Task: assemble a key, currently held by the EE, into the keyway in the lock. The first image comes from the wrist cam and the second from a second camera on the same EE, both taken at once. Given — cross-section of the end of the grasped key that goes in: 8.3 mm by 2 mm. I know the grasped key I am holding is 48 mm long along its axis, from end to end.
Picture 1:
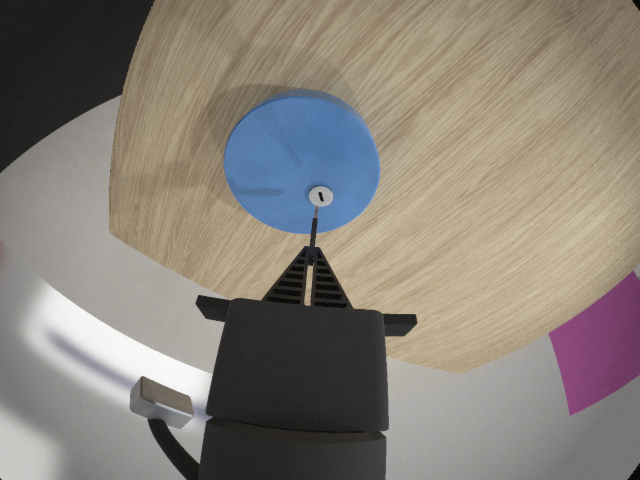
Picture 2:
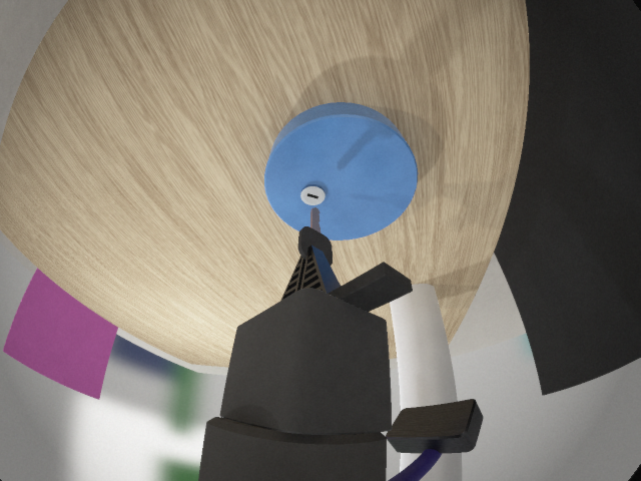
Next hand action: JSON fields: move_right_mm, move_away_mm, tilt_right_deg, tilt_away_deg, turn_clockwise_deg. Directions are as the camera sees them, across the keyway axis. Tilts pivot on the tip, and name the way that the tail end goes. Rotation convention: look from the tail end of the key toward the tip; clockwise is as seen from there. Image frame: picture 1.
{"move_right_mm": 2.3, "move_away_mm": 1.6, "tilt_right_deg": 0, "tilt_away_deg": 0, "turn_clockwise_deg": -19}
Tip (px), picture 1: (316,207)
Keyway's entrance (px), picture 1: (321,196)
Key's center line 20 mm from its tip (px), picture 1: (314,225)
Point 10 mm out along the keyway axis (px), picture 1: (320,204)
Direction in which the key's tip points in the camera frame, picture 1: [0.07, -0.69, 0.72]
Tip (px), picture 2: (316,208)
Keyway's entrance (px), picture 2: (312,196)
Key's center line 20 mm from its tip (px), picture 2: (316,228)
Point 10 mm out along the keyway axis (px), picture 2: (312,204)
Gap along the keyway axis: 16 mm
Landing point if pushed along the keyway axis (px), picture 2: (316,195)
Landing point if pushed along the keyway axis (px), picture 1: (318,194)
